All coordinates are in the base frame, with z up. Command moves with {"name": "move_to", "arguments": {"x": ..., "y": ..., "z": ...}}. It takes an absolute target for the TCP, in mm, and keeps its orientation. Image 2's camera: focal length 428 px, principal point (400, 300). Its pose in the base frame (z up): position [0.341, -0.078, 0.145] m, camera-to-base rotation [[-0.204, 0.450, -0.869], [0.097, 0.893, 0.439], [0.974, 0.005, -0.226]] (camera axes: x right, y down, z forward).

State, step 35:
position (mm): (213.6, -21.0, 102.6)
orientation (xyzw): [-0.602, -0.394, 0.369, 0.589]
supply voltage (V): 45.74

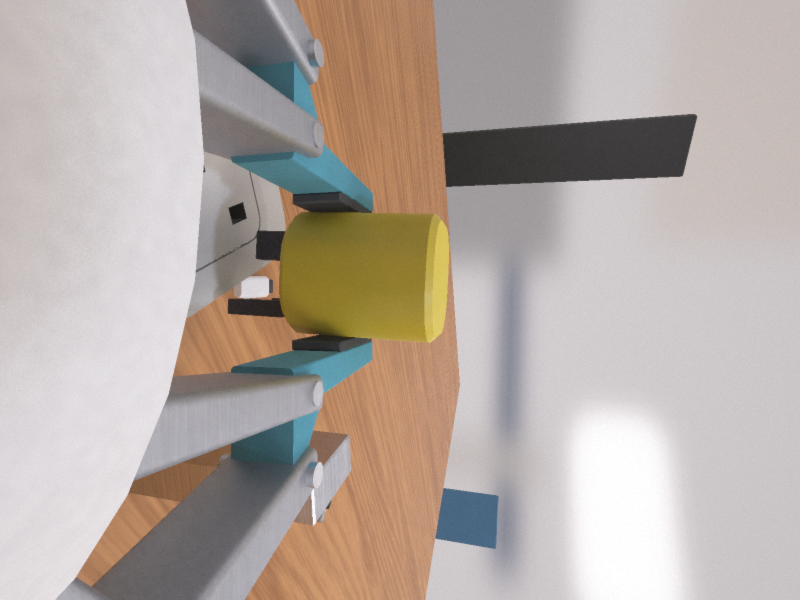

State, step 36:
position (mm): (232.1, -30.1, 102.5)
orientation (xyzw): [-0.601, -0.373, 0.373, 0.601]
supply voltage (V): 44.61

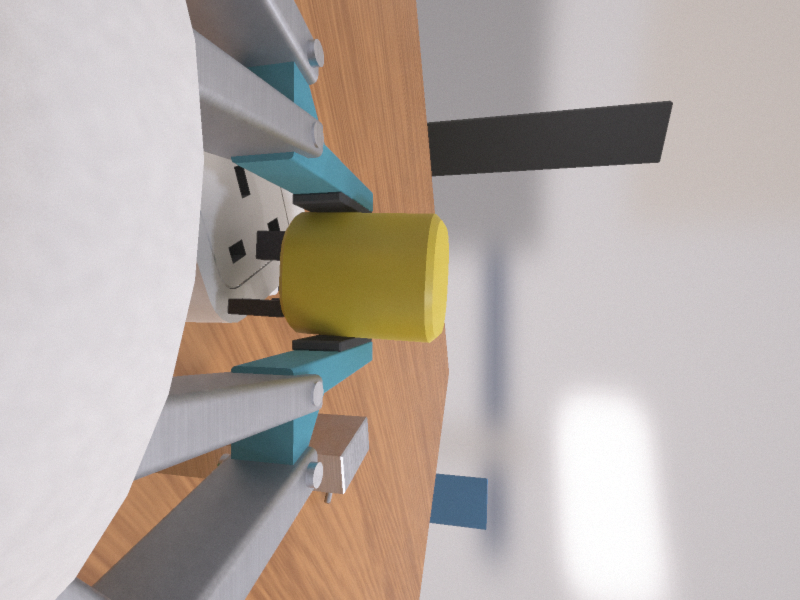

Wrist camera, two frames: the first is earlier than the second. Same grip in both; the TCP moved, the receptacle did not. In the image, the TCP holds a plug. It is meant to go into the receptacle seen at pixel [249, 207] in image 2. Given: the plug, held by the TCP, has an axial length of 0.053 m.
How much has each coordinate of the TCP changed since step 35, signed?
(18.5, -9.1, -0.1)

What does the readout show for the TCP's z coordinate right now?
102.5 mm
